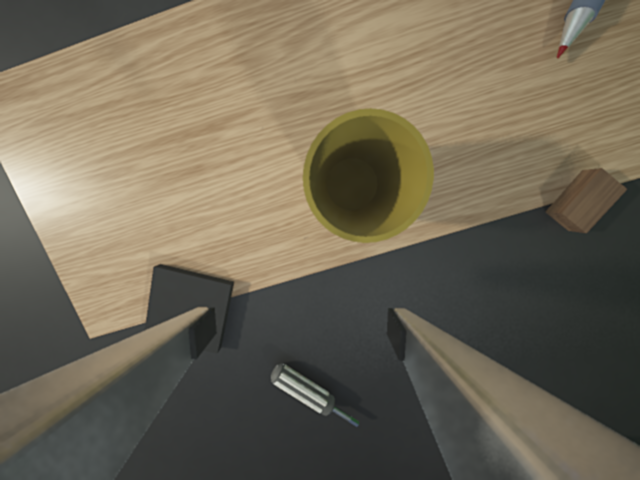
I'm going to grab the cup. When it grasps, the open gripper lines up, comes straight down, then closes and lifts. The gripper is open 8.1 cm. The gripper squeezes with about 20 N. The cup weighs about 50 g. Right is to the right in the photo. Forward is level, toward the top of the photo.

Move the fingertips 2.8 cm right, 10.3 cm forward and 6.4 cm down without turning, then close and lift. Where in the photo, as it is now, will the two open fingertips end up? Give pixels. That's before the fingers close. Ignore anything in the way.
(289, 126) and (413, 125)

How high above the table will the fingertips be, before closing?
4.1 cm

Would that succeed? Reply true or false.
false
